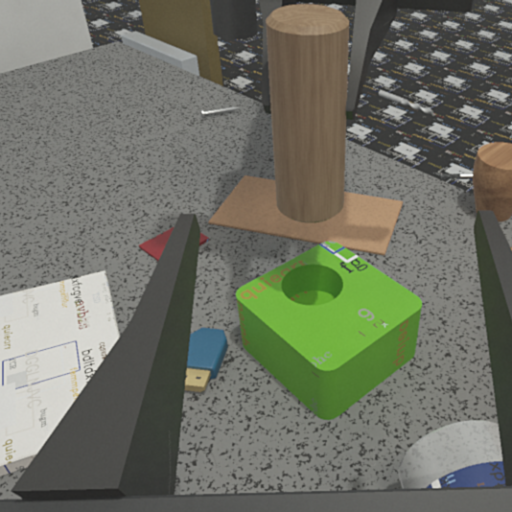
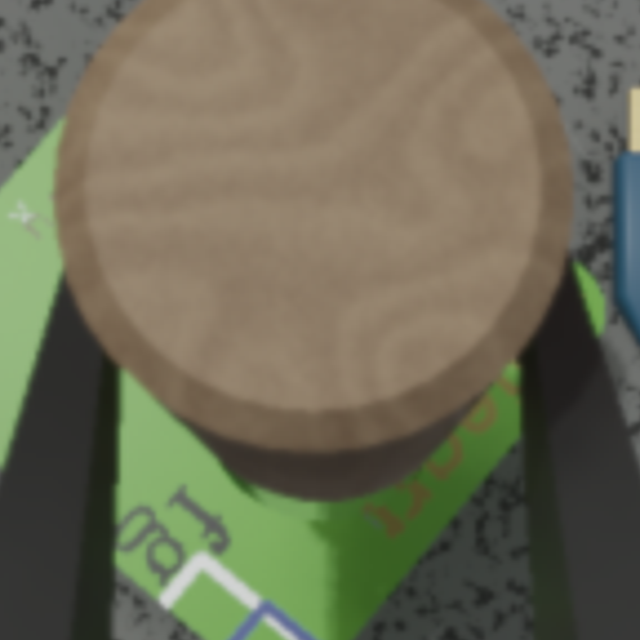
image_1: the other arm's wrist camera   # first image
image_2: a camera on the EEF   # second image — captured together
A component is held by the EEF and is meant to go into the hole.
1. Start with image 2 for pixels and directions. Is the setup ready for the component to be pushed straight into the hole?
Yes. It's lined up and straight, so slide it straight in.

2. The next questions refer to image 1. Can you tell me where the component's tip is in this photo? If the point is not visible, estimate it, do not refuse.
[310, 206]

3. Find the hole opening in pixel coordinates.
[312, 284]

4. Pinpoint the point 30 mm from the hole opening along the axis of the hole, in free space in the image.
[311, 231]

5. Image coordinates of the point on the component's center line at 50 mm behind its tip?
[308, 91]

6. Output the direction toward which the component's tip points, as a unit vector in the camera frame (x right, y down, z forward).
[-0.04, 0.77, 0.63]

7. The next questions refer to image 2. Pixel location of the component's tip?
[323, 354]

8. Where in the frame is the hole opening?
[323, 397]

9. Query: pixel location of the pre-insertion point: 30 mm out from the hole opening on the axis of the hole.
[322, 369]

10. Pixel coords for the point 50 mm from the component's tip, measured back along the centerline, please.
[318, 266]

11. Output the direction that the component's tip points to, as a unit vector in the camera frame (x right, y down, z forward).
[-0.02, 0.10, 0.99]

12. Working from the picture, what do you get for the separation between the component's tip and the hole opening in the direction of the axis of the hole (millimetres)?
43 mm

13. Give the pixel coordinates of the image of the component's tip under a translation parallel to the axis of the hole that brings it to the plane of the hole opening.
[323, 397]

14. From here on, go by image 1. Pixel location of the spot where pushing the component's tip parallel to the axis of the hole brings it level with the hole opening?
[312, 284]
